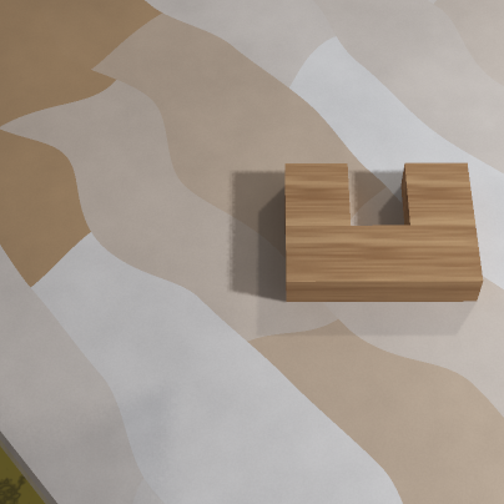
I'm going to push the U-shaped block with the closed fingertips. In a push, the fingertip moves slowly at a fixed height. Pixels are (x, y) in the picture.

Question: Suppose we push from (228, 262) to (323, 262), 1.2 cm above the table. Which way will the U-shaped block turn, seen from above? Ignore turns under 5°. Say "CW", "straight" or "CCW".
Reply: CCW
